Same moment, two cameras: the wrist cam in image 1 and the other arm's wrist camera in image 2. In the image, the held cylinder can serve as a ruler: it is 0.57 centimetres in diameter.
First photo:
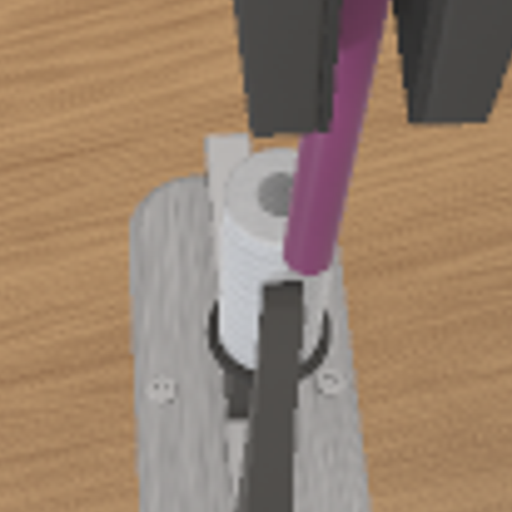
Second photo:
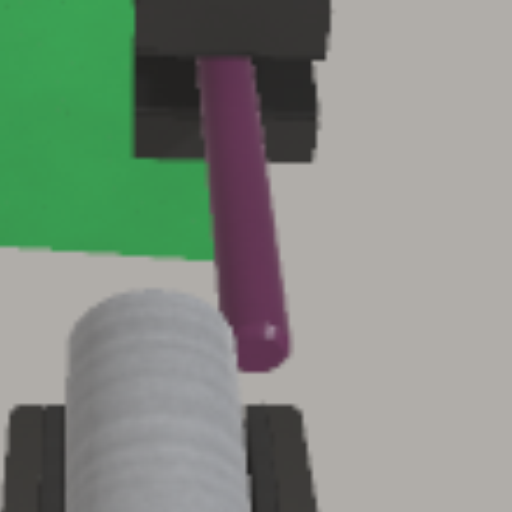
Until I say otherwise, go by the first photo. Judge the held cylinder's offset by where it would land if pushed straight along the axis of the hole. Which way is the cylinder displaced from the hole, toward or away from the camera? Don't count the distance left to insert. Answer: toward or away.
toward
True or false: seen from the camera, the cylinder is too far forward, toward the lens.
True
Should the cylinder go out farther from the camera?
Yes
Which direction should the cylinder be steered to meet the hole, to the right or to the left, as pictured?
It should be steered to the left.
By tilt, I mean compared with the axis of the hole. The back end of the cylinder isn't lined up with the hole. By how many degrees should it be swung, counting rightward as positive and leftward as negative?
-2°
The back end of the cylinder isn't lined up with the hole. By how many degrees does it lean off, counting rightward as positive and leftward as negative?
+2°
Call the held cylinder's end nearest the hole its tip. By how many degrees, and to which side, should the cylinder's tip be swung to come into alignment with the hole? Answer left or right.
2 degrees, right
